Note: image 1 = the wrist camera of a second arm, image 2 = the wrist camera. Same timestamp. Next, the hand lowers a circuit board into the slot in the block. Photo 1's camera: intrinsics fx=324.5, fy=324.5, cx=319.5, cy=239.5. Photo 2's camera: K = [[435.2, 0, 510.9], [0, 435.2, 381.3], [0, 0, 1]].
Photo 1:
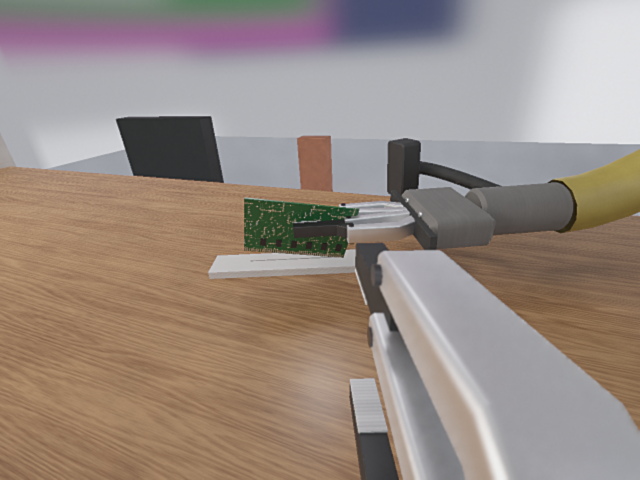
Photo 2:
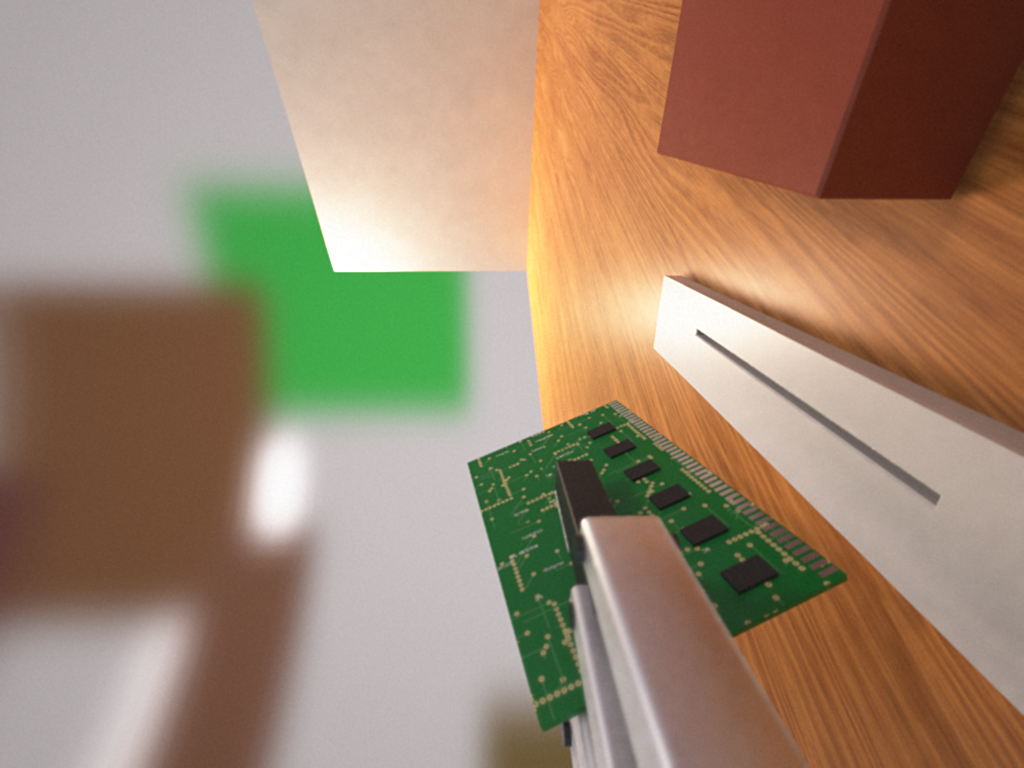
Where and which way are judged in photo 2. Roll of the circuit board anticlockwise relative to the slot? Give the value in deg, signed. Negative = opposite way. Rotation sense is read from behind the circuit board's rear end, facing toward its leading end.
4
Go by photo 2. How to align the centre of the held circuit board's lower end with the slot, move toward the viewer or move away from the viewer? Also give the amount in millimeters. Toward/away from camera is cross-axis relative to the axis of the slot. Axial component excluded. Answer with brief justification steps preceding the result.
Photo 2: leading end at (691, 458), slot at (771, 385)
Photo 1: leading end at (294, 253), slot at (296, 258)
Let g be the gap along the axis, d the offset away from photo 2's camera, and s the offset downward in photo 2
s ≈ 20.0 mm
In photo 2 it looks 19.9 mm out along the axis: 0.84 g + 0.54 d - 0.05 s = 19.9
In photo 1 it looks -1.4 mm across the axis (right is positive): -0.92 d + 0.4 s = -1.4
Solving: g = 18.3 mm, d = 10.2 mm
So: toward, 10.2 mm
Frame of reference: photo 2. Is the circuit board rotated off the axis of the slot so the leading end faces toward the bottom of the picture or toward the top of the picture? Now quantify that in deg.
up, 22°
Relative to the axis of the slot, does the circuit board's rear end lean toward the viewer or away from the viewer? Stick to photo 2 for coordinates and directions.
toward
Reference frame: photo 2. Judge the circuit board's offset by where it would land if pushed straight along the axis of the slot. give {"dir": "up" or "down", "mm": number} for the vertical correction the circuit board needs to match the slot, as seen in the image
{"dir": "up", "mm": 20.0}
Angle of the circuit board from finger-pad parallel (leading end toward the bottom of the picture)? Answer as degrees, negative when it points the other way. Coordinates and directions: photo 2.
-19
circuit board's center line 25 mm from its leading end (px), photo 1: (298, 235)
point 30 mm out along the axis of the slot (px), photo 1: (294, 232)
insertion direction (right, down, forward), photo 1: [0.05, 0.89, 0.46]
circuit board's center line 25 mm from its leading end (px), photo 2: (613, 493)
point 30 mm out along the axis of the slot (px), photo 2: (661, 386)
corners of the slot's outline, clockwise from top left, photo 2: (698, 330), (928, 488), (923, 499), (697, 336)
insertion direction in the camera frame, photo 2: [1.00, -0.01, 0.03]
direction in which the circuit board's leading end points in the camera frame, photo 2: [0.92, -0.37, 0.10]
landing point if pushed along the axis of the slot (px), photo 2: (754, 457)
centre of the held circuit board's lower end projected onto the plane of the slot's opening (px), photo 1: (296, 270)
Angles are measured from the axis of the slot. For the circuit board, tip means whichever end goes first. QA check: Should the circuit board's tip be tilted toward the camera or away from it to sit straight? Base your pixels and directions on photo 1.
The tip should be tilted 19° toward the camera.
